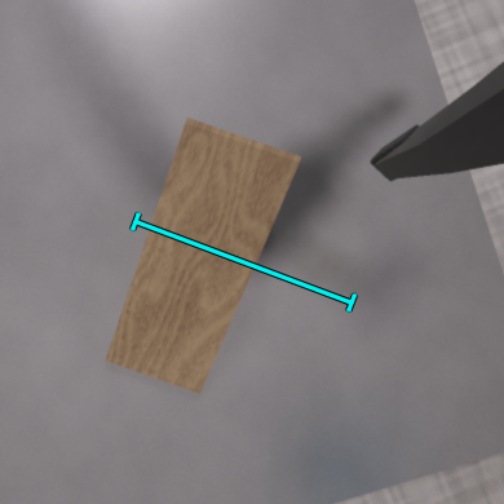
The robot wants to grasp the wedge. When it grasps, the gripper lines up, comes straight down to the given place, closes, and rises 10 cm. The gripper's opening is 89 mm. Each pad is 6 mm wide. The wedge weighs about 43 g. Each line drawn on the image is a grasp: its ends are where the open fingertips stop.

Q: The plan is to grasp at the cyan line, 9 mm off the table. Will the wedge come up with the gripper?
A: Yes.
